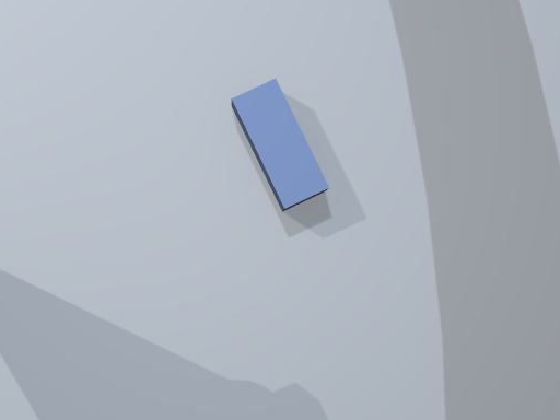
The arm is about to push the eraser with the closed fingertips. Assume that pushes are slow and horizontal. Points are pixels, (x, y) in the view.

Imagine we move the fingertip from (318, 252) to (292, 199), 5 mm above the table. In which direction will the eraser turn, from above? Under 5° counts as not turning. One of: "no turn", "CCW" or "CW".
no turn
